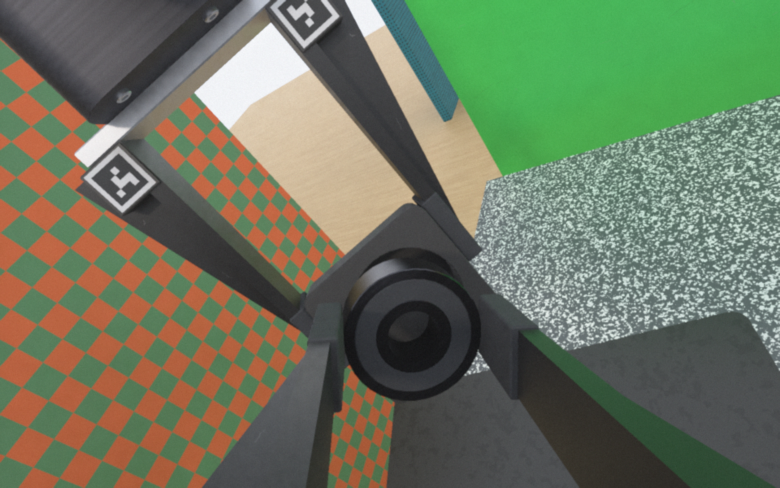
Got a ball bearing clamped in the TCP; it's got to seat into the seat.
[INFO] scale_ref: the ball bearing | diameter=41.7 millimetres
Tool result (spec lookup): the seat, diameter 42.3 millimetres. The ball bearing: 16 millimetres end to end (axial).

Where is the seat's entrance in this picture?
(409, 303)
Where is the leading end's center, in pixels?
(405, 319)
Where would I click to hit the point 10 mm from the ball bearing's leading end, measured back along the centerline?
(410, 329)
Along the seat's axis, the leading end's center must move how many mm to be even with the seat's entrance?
19 mm
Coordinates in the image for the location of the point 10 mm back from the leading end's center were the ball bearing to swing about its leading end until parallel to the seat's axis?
(408, 329)
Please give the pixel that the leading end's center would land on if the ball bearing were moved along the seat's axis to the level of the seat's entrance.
(399, 302)
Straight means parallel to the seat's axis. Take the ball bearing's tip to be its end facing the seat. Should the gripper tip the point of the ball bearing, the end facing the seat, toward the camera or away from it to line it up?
Away from it
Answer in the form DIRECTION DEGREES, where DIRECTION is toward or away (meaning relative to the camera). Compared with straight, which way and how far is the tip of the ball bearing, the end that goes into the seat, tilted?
toward 2
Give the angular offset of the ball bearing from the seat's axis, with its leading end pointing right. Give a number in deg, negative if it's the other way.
-3
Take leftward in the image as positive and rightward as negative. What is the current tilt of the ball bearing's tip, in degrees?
3°
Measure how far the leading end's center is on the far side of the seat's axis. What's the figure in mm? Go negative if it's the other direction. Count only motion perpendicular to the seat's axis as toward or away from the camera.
-2
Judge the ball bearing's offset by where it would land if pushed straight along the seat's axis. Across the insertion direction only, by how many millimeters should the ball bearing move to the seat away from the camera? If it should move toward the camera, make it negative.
+2 mm
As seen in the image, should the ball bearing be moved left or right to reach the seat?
Right
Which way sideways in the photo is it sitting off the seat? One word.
left
